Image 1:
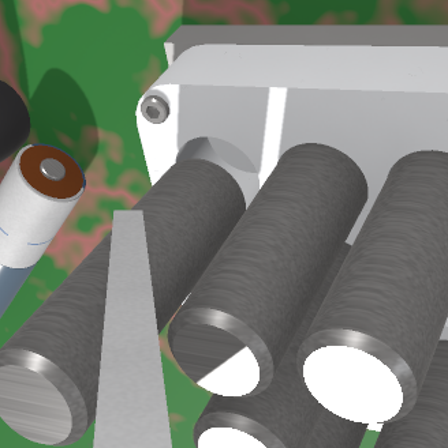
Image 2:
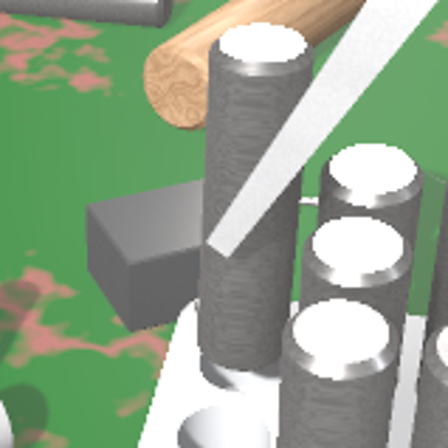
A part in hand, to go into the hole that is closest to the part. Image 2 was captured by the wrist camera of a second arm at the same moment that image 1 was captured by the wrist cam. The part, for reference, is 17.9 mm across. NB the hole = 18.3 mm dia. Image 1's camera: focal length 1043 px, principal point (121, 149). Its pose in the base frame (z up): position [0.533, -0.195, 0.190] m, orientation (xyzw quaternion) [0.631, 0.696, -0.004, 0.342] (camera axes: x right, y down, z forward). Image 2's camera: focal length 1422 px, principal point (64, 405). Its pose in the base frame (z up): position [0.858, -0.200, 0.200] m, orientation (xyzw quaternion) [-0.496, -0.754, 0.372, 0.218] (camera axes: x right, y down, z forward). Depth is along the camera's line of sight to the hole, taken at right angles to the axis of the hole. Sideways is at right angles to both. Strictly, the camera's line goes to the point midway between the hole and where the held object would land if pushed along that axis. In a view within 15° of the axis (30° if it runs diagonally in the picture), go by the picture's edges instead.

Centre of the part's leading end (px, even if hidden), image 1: (206, 194)
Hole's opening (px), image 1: (216, 176)
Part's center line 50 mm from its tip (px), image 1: (82, 342)
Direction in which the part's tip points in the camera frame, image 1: [0.46, -0.44, 0.77]
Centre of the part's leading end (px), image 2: (241, 348)
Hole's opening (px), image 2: (243, 362)
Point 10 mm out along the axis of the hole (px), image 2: (244, 325)
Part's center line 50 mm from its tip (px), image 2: (256, 126)
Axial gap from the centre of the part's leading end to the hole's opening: 4.9 mm
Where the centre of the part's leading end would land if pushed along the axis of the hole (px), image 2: (240, 366)
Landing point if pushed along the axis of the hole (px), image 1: (216, 181)

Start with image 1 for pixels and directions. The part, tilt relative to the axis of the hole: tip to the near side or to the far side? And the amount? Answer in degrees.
Far side, 4.6 degrees

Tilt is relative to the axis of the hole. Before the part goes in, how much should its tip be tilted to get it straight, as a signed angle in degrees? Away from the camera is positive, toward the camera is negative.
-4.6°

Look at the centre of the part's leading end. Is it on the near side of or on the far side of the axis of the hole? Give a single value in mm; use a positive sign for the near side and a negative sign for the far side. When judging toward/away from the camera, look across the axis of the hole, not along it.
-1.2

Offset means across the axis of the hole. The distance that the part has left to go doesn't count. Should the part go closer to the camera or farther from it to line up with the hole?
Closer

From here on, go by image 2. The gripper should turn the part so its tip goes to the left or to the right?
So the tip goes to the right.

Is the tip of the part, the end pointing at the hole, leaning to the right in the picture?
No

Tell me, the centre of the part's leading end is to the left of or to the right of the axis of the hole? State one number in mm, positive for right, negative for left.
-0.5

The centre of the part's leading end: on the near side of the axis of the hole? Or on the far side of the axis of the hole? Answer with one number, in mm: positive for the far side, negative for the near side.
-1.3
